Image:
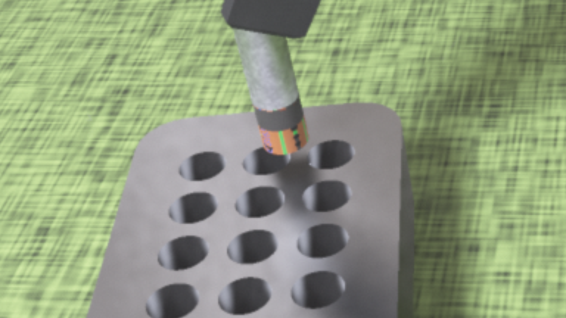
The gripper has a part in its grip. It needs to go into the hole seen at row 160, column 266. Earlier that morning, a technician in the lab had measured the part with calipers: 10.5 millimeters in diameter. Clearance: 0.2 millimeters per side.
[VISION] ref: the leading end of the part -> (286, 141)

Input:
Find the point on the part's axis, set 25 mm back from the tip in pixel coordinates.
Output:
(263, 47)

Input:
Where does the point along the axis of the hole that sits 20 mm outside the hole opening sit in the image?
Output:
(247, 87)

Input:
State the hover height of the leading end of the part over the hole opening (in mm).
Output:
3.9 mm

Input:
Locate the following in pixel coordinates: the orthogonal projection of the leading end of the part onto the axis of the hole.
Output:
(262, 146)

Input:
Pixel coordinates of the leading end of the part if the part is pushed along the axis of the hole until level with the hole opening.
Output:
(289, 155)

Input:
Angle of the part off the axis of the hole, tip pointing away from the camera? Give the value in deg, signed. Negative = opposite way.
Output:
0.0

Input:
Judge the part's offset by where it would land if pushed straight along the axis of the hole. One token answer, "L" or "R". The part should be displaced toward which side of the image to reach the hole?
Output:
L
